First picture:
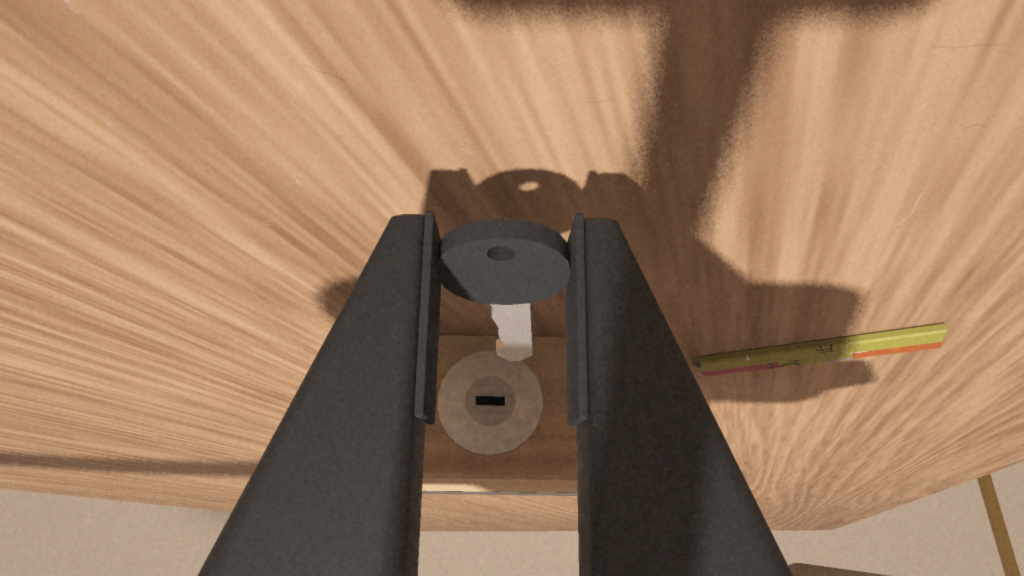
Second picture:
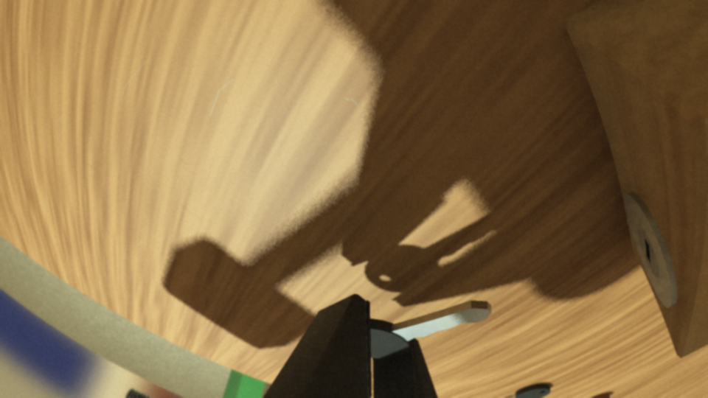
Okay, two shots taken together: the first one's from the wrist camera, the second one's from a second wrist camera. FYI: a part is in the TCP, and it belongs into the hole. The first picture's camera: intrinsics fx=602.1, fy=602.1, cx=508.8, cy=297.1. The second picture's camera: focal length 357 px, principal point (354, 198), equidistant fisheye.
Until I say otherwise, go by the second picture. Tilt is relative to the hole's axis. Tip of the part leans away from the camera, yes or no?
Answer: No
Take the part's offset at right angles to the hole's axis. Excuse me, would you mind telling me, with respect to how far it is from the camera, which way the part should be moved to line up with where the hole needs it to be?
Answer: Farther from the camera
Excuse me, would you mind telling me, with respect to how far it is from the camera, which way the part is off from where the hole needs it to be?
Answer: Too near the camera
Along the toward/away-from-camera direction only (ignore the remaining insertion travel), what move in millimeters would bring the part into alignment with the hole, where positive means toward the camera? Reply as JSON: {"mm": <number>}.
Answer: {"mm": -4.9}
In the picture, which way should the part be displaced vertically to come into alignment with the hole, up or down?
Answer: Down
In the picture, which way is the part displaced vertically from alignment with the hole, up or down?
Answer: Up
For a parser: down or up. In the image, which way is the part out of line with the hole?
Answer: up
